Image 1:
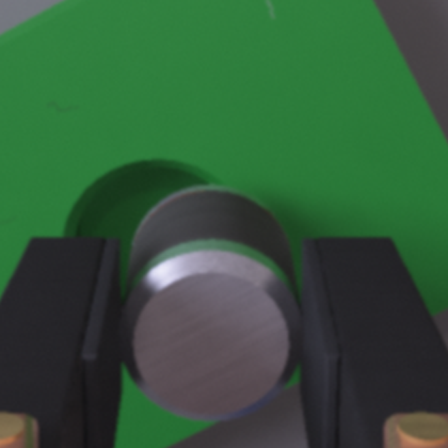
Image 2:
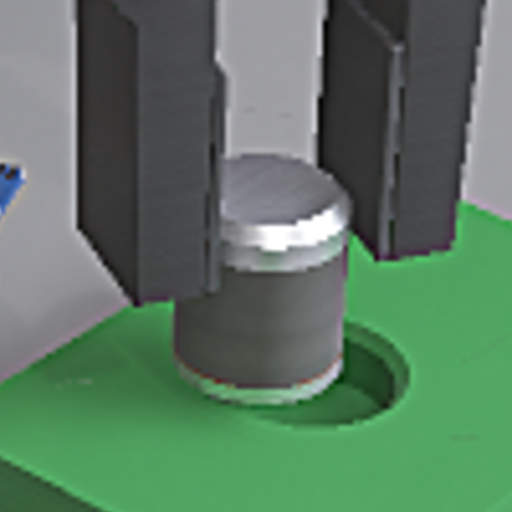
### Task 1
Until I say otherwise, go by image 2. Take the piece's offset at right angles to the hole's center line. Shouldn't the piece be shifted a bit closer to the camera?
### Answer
No

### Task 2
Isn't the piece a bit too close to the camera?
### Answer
Yes

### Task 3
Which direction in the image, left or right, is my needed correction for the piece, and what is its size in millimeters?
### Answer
Right, 7.0 mm
